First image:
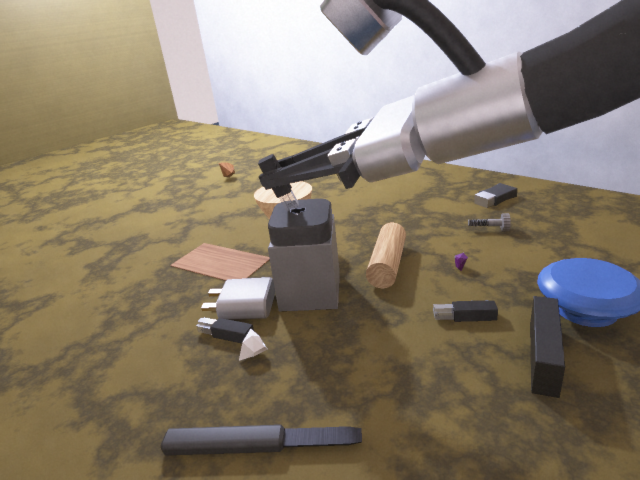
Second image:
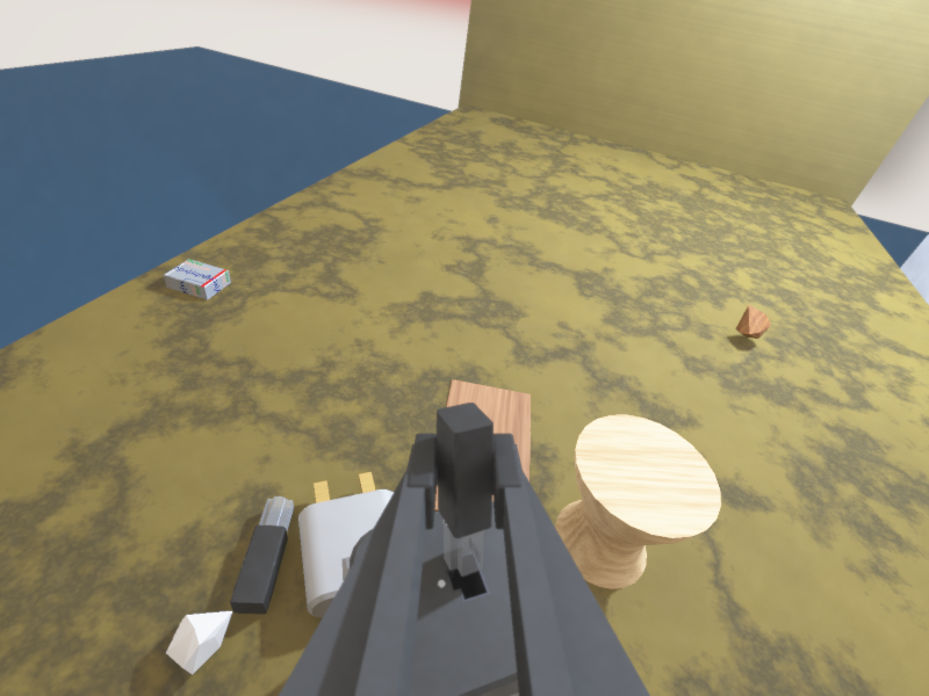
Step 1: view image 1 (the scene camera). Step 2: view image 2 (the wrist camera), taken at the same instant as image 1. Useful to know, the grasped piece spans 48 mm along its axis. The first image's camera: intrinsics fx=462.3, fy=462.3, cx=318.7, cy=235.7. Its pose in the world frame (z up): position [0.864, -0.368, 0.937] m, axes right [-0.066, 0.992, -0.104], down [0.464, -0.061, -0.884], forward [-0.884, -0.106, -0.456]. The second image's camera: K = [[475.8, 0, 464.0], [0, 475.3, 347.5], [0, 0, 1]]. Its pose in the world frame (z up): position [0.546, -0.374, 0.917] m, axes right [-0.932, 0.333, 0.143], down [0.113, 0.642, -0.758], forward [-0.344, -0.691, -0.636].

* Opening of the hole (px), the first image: (297, 210)
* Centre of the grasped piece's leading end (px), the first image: (292, 207)
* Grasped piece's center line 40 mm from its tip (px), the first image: (270, 167)
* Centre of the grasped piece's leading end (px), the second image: (464, 559)
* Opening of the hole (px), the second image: (468, 575)
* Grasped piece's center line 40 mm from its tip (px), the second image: (464, 443)
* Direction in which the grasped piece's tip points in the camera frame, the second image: [0.00, 0.93, 0.37]
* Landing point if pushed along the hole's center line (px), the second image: (462, 563)
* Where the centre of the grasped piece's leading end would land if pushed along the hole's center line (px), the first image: (293, 210)

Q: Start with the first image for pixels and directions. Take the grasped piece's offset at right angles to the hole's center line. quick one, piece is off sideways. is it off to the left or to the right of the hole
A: to the left

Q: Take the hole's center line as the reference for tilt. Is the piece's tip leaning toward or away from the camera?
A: It's leaning toward the camera.

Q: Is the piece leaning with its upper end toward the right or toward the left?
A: Its upper end is leaning toward the left.

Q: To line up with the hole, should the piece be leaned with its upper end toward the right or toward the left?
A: Its upper end should be leaned toward the right.

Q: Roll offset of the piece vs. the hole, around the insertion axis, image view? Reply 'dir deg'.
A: ccw 3

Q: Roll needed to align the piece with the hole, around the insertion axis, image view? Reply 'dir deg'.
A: cw 3

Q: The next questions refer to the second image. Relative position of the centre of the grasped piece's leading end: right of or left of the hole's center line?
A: Left
